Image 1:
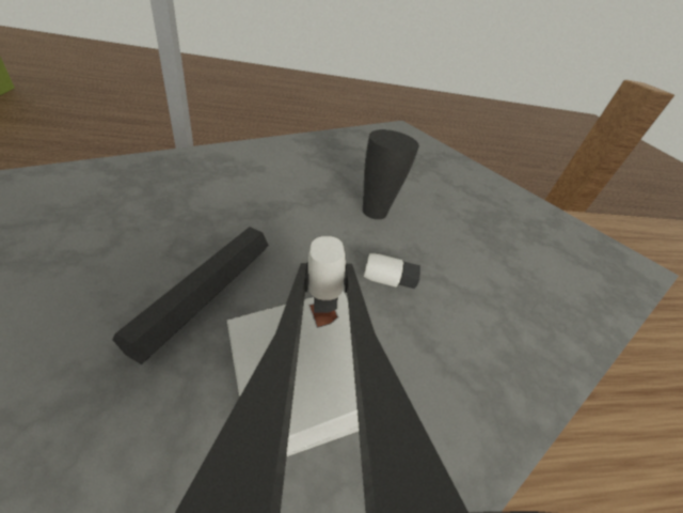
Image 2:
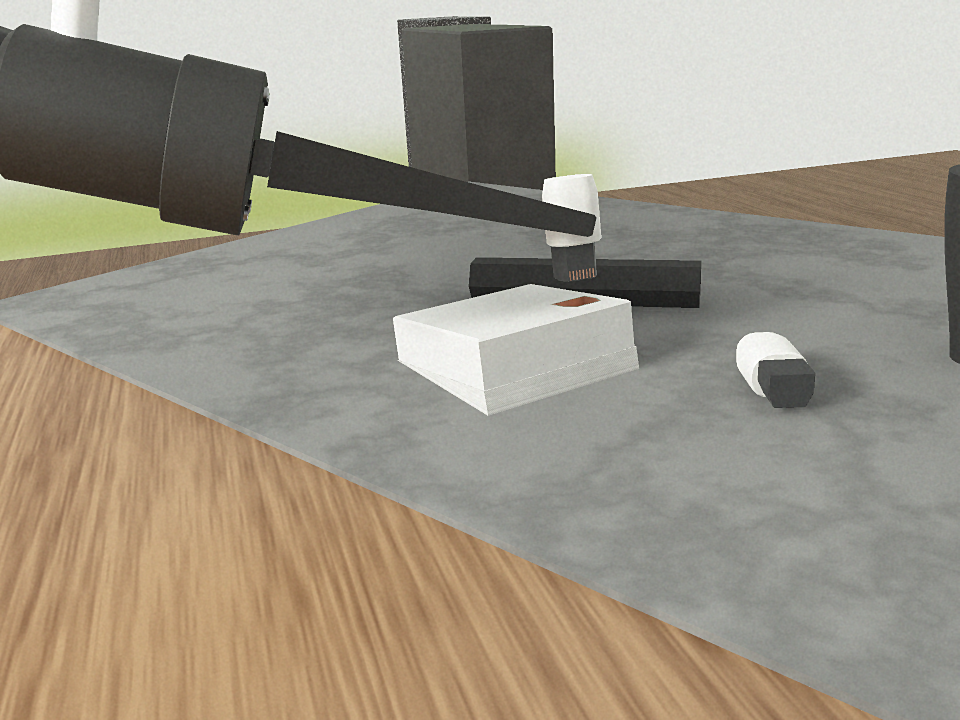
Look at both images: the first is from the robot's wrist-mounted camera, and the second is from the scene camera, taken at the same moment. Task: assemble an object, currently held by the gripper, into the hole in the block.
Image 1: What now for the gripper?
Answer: Twist the object 20° counterclockwise, as seen from its back end. Shift the object 1 mm left. Then push it straight in.
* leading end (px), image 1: (325, 301)
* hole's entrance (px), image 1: (324, 312)
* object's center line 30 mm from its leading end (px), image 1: (326, 262)
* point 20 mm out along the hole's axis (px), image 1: (324, 289)
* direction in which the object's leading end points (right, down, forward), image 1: [-0.05, 0.72, 0.70]
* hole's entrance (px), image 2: (578, 302)
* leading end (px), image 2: (577, 277)
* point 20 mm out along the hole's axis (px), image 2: (573, 251)
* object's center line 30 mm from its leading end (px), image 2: (570, 199)
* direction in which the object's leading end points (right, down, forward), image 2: [0.12, 0.96, 0.26]
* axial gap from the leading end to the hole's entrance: 10 mm
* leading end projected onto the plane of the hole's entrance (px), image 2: (579, 302)
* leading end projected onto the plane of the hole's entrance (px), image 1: (325, 312)
